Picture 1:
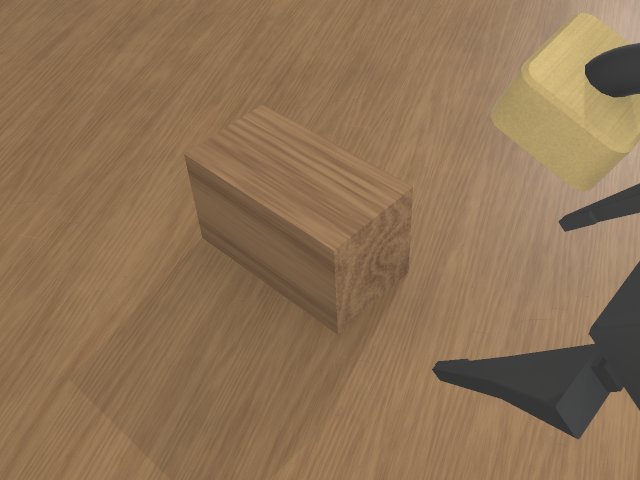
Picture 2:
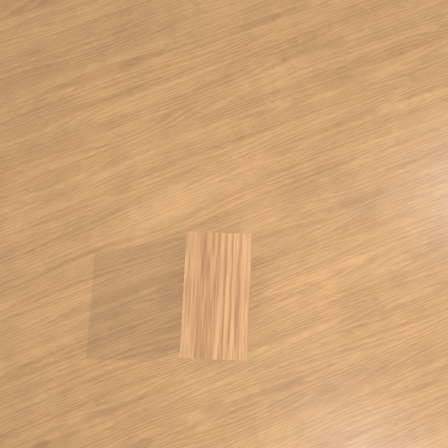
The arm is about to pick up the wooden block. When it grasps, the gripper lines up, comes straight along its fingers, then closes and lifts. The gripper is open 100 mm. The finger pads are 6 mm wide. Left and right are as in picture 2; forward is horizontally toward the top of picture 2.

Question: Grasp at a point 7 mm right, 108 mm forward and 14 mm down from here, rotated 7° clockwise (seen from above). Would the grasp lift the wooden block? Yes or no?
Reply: Yes
